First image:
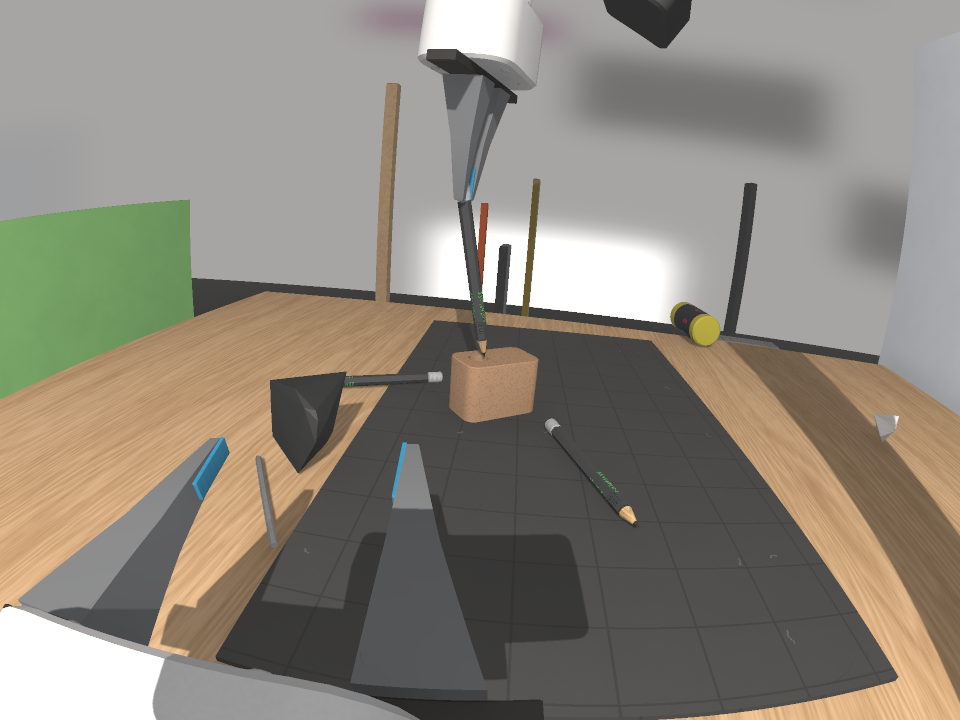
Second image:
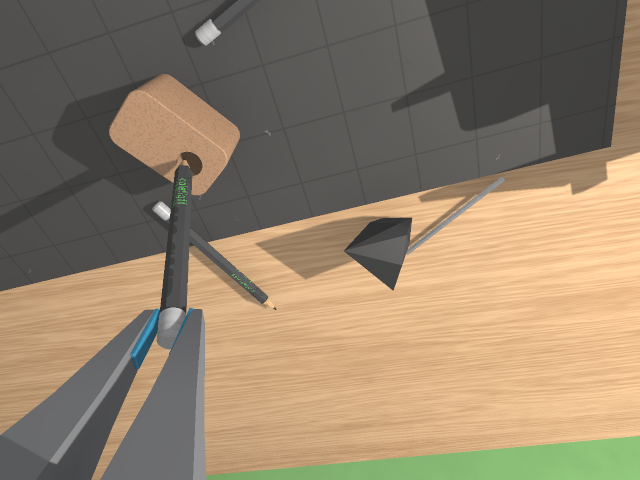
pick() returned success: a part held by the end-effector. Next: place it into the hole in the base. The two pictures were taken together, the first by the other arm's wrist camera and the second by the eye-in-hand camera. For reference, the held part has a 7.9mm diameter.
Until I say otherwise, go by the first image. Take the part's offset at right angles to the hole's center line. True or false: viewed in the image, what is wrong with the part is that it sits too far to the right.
True
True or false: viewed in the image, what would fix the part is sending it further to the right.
False
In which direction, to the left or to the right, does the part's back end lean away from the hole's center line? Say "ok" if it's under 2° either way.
left
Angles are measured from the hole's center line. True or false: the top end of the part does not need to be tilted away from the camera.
False
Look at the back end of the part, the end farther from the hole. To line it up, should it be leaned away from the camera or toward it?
Away
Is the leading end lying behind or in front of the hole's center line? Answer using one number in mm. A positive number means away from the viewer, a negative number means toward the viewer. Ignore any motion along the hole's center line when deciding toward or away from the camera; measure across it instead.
0
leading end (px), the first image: (484, 356)
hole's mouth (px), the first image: (478, 357)
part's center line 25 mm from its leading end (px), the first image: (479, 320)
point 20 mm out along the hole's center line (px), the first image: (480, 327)
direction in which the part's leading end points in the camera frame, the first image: [0.12, 0.88, 0.46]
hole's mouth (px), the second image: (189, 164)
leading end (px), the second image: (184, 158)
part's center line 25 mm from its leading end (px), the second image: (182, 185)
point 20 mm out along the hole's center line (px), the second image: (177, 180)
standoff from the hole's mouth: 1 mm
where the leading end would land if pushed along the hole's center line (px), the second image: (185, 158)
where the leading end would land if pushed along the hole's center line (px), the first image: (484, 358)
